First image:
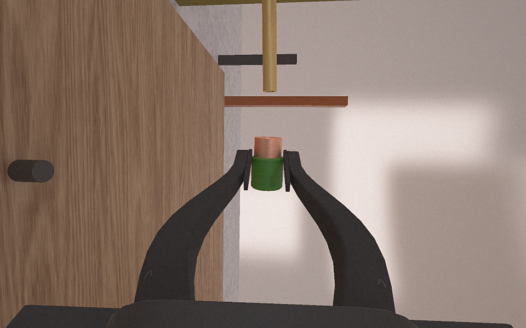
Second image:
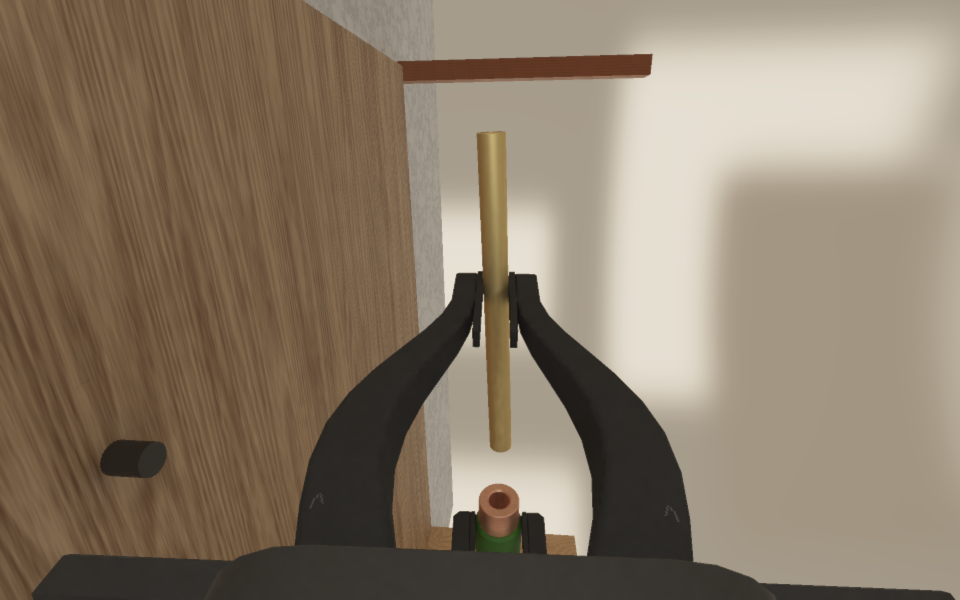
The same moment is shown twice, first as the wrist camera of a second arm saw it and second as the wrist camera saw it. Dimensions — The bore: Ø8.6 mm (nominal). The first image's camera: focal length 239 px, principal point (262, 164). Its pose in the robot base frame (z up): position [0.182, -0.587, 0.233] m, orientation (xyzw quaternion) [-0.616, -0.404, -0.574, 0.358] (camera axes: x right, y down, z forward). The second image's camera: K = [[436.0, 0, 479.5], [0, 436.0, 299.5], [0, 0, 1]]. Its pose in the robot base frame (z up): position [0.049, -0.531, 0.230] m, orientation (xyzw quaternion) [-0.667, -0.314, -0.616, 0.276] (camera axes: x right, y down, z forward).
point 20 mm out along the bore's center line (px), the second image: (500, 463)
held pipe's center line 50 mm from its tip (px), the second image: (497, 331)
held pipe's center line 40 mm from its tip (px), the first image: (269, 20)
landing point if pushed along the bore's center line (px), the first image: (268, 137)
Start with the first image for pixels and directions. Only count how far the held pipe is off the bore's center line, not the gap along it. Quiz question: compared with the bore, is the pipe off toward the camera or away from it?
Away from it
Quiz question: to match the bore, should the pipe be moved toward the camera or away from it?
Toward it
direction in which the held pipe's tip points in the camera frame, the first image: [0.01, 0.99, 0.14]
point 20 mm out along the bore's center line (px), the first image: (269, 103)
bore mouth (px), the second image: (499, 499)
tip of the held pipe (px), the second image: (500, 444)
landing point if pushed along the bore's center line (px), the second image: (499, 494)
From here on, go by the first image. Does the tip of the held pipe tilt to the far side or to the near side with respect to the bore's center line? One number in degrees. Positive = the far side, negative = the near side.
-1.6
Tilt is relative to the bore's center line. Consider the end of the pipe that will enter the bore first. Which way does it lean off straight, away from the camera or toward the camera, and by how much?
Toward the camera, 1.6°
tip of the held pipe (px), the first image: (270, 91)
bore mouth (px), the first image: (268, 137)
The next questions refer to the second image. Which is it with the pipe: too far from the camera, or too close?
Too far from the camera, 2.2 mm.
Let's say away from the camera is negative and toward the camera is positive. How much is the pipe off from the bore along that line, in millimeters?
-2.2 mm
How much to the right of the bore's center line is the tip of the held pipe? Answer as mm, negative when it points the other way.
-0.1
